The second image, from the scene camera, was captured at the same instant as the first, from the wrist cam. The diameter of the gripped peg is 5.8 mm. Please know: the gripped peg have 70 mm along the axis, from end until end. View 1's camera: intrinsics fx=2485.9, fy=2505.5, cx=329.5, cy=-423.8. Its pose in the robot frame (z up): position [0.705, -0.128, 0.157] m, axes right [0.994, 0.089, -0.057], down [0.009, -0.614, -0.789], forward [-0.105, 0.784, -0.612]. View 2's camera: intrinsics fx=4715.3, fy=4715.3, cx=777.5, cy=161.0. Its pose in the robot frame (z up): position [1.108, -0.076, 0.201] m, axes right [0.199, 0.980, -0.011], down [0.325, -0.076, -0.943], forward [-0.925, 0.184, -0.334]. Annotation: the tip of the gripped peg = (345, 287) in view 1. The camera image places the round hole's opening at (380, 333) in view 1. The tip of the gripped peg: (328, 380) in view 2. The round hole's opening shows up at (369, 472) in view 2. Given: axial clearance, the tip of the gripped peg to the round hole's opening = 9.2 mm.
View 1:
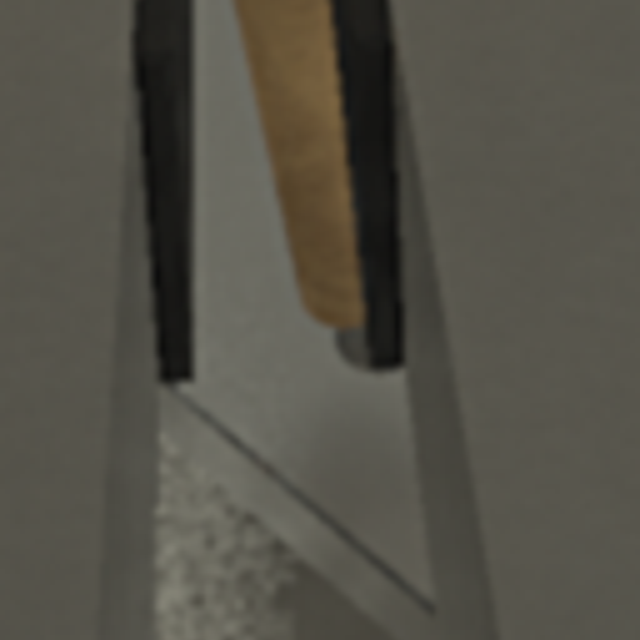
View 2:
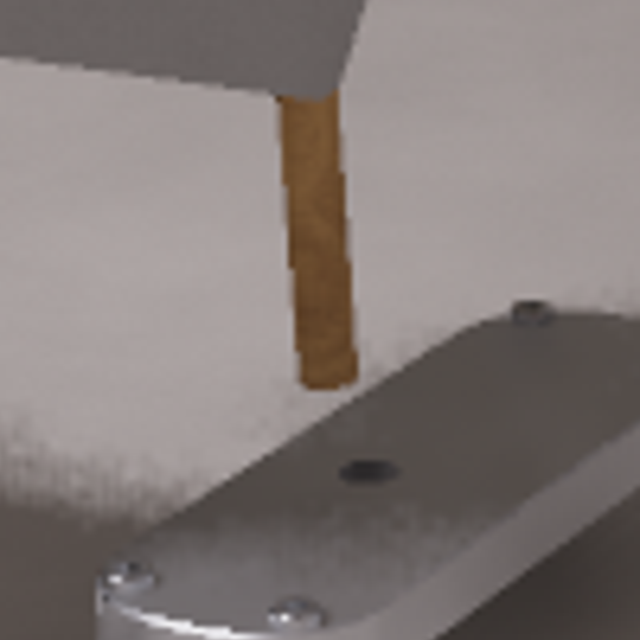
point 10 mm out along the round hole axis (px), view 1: (373, 233)
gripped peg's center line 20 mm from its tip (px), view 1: (301, 69)
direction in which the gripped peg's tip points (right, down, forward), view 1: [0.13, 0.77, 0.62]
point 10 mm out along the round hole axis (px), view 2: (365, 375)
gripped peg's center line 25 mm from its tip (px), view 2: (309, 127)
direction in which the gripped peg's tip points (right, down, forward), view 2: [0.05, 0.96, 0.27]
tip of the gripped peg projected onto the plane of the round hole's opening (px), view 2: (332, 469)
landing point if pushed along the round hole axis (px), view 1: (353, 378)
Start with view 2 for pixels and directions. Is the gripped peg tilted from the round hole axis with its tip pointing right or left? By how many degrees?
right, 1.6°
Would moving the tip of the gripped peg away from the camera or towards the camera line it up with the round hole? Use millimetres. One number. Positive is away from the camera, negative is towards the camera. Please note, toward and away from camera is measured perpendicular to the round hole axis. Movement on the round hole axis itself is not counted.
-1.1
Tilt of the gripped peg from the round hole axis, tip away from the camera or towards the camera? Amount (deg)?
towards, 3.8°
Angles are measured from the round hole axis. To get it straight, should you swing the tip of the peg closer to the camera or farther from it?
farther
